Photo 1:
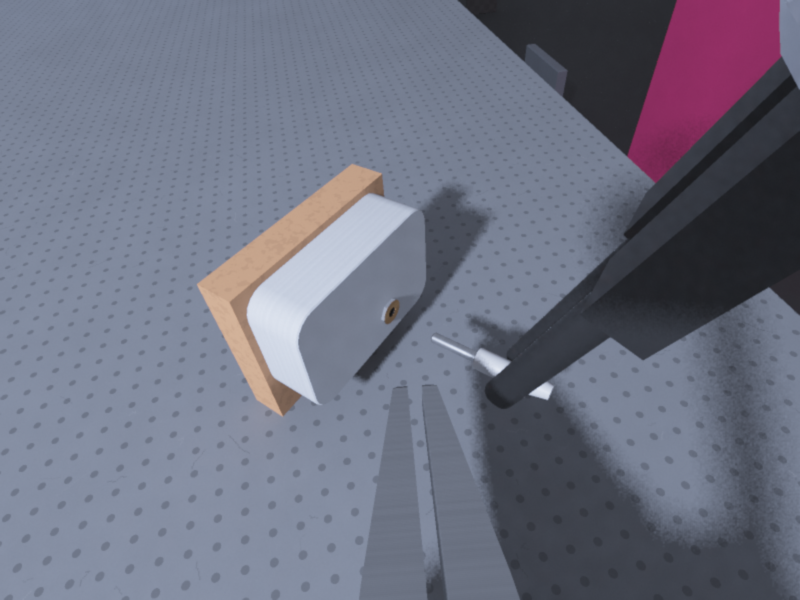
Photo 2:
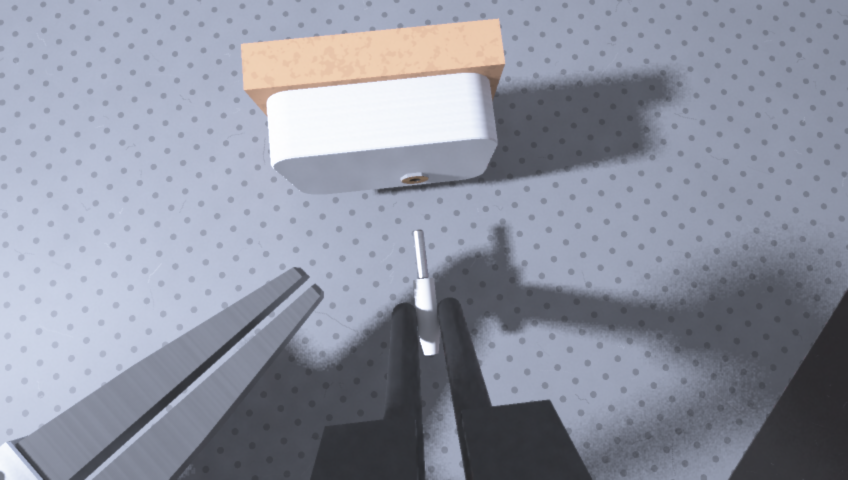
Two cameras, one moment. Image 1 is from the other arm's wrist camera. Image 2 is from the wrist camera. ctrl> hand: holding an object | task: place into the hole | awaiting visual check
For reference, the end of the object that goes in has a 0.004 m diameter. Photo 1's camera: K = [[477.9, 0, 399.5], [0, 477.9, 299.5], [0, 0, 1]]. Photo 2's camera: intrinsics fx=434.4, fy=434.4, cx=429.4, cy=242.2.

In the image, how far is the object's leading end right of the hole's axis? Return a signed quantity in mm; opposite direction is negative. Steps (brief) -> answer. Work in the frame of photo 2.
Leading end at (417, 230), hole at (414, 180)
Gap along the axis ≈ 18.3 mm
Pushed straight in, it lands at (412, 181)
Its miss has a component of 2.5 px left
Scale that way ≈ 2.71 px/mm
Offset = 2.5 / 2.71 = 0.9 mm
So: -0.9

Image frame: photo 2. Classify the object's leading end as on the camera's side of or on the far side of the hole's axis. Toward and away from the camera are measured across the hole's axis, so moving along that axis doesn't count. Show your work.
Photo 2: leading end at (417, 230), hole at (414, 180)
Photo 1: leading end at (432, 336), hole at (392, 312)
Let g be the gap along the axis, d the offset away from photo 2's camera, and s the offset to the right in photo 2
s ≈ -0.9 mm
In photo 2 it looks 18.2 mm out along the axis: 0.96 g + 0.26 d = 18.2
In photo 1 it looks 1.9 mm across the axis (down is positive): 0.57 d - 0.82 s = 1.9
Solving: g = 18.4 mm, d = 2.0 mm
So: Far side
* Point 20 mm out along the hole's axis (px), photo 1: (438, 333)
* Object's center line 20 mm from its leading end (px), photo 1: (482, 360)
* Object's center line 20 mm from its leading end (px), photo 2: (423, 284)
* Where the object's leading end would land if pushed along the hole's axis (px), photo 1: (391, 317)
